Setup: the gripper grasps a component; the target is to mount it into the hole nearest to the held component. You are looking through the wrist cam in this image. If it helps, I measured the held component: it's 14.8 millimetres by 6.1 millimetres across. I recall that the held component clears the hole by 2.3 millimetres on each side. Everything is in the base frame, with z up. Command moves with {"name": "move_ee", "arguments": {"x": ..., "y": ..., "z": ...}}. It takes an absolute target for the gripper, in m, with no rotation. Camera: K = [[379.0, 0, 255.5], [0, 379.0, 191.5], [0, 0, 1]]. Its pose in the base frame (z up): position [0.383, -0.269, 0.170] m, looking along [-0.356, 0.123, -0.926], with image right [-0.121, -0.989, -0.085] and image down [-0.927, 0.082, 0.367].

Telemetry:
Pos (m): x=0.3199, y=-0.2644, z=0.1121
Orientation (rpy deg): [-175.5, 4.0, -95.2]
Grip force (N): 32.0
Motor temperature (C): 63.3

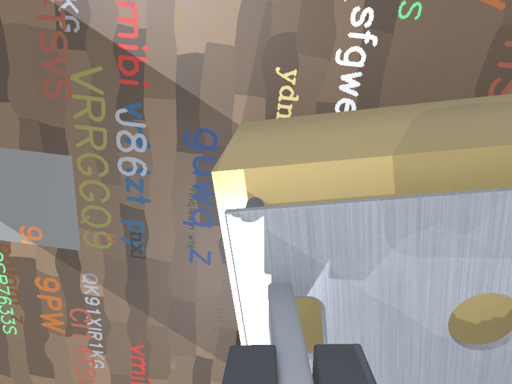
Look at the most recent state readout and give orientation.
[-175.5, 4.0, -95.2]
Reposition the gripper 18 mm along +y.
{"name": "move_ee", "arguments": {"x": 0.3199, "y": -0.2464, "z": 0.1121}}
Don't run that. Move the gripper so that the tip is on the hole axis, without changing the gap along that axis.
{"name": "move_ee", "arguments": {"x": 0.3102, "y": -0.2695, "z": 0.1121}}
